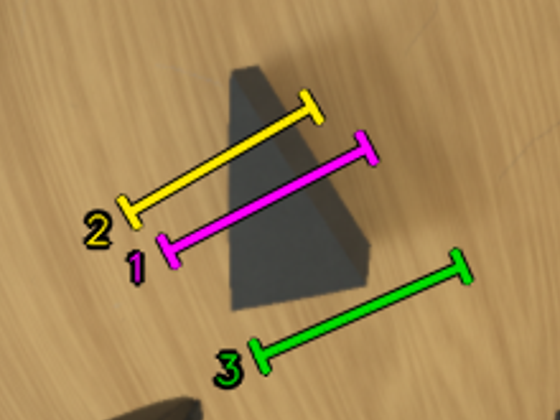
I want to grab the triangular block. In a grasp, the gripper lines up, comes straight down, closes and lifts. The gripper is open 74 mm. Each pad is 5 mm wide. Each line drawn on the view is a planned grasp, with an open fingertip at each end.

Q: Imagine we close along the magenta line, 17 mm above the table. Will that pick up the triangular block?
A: Yes
